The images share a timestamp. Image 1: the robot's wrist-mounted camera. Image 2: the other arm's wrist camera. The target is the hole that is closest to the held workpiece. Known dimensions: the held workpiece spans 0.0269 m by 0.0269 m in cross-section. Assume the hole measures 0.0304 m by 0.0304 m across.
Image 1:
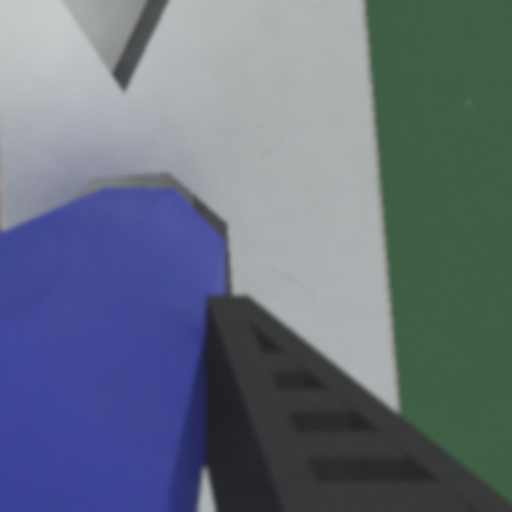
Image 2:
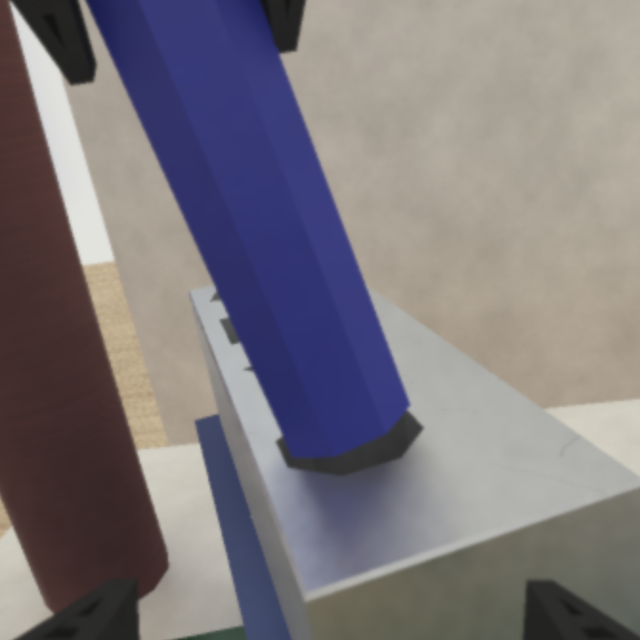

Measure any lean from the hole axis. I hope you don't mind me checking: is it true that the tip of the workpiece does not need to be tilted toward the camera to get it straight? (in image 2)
Yes

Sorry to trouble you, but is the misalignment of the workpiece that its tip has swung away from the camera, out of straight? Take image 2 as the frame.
No

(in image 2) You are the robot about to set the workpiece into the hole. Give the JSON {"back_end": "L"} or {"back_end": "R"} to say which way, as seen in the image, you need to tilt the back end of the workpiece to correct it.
{"back_end": "R"}

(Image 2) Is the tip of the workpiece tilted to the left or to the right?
The tip is tilted to the right.

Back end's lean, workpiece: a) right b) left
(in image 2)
b
